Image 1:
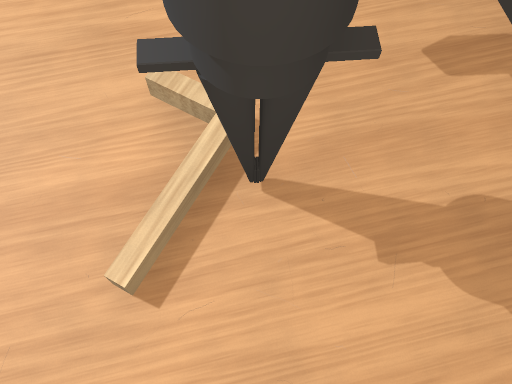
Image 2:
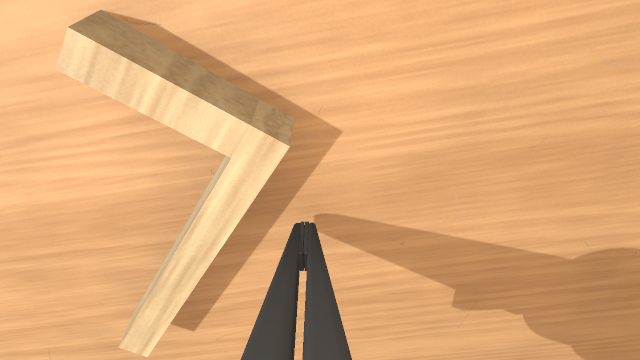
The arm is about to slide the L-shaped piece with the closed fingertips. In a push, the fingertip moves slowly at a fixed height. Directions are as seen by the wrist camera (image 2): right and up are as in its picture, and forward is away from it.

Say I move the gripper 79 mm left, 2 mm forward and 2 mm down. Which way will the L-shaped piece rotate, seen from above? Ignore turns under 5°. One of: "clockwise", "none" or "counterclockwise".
clockwise

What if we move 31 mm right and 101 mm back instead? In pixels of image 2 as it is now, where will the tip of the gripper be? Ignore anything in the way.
[469, 302]

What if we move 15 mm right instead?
[341, 230]
